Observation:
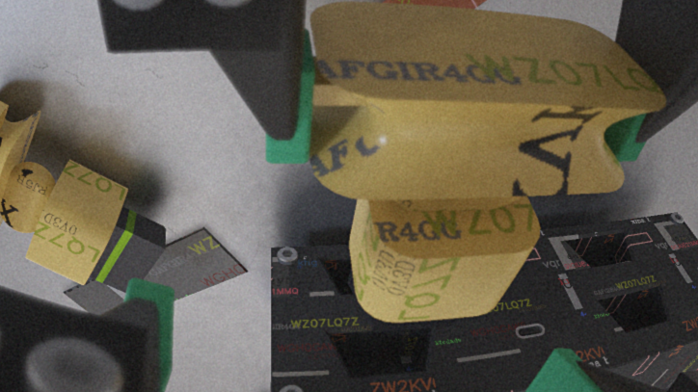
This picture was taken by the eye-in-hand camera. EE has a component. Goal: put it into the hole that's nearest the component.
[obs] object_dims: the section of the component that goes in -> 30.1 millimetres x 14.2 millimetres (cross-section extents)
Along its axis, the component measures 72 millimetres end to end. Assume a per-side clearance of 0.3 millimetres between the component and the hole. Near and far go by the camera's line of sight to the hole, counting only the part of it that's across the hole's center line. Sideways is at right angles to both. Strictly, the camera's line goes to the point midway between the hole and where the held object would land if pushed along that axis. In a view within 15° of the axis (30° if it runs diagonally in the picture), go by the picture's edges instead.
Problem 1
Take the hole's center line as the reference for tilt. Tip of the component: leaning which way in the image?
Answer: Left

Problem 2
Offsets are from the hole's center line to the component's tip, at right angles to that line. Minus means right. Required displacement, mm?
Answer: 3 mm

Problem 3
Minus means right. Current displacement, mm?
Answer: -3 mm

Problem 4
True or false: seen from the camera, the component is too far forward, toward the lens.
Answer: False

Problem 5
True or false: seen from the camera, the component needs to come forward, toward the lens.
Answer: True

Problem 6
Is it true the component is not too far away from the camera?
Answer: No

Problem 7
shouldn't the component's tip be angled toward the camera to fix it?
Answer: yes

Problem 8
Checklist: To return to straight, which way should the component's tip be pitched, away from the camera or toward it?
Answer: The tip should be pitched 5° toward the camera.
